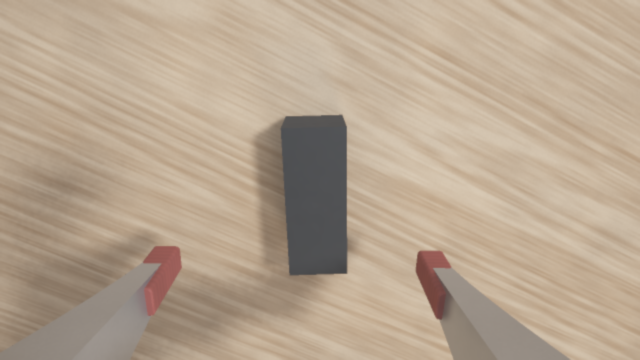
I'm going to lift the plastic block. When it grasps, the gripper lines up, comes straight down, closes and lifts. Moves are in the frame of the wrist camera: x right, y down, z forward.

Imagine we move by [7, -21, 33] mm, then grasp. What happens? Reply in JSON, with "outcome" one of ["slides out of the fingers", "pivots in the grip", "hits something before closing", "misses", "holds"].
{"outcome": "holds"}

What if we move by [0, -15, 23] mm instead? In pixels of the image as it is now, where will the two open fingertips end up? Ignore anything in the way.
[198, 217] and [404, 221]

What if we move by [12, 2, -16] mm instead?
[197, 271] and [456, 275]

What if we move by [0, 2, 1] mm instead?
[182, 262] and [415, 266]

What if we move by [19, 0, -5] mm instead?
[223, 260] and [464, 264]

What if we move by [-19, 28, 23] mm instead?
[159, 305] and [365, 308]

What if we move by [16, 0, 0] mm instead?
[219, 257] and [453, 261]

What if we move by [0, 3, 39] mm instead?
[207, 247] and [397, 250]
